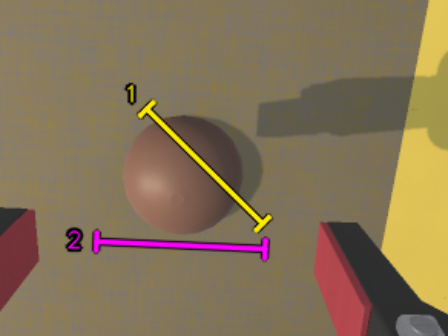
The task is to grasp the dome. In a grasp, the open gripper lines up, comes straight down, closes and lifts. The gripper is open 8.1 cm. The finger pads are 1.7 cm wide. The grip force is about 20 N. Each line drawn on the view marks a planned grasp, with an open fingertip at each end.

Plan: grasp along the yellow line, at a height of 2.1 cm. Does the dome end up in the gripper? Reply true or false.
false
